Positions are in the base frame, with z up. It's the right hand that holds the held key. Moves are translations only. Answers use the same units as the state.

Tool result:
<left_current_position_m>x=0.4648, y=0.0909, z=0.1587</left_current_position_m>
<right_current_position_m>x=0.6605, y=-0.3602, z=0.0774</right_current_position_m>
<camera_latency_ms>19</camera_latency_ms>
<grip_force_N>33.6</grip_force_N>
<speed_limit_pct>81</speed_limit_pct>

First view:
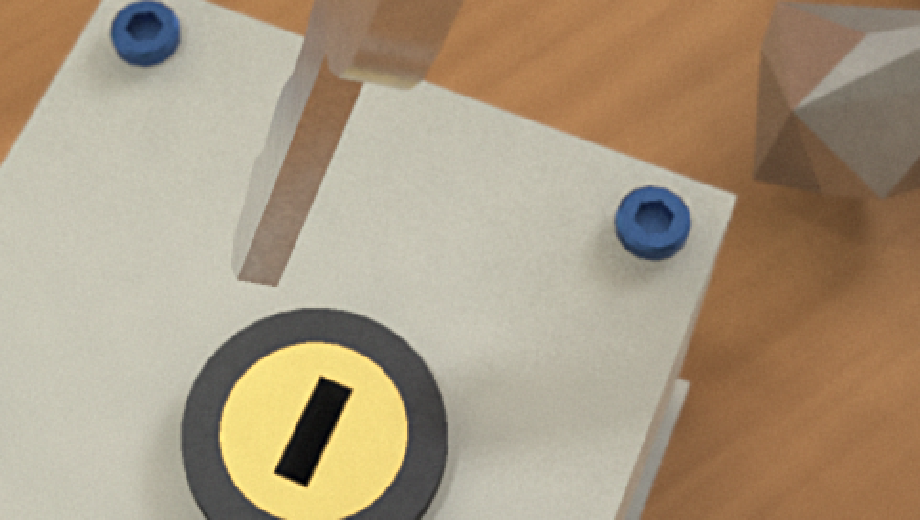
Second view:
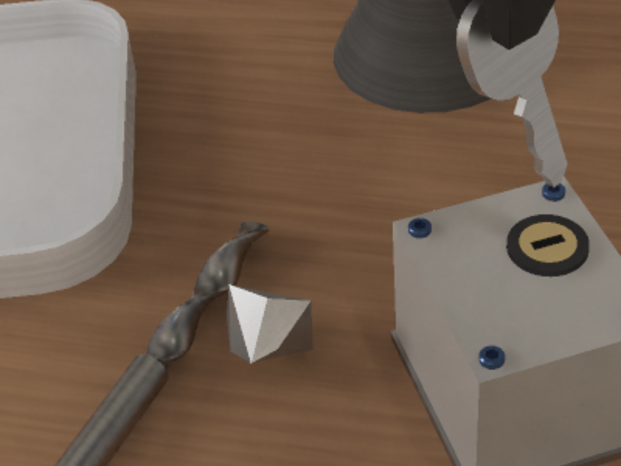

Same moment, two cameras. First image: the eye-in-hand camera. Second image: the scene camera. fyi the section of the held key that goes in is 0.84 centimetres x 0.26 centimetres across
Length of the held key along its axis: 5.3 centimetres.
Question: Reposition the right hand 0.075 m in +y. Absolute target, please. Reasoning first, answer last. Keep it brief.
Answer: Now at x=0.6605, y=-0.3602, z=0.0774
Move by x=0.0000, y=0.0750, z=0.0000
x: 0.6605 + 0.0000 = 0.6605
y: -0.3602 + 0.0750 = -0.2852
z: 0.0774 + 0.0000 = 0.0774
So: x=0.6605, y=-0.2852, z=0.0774
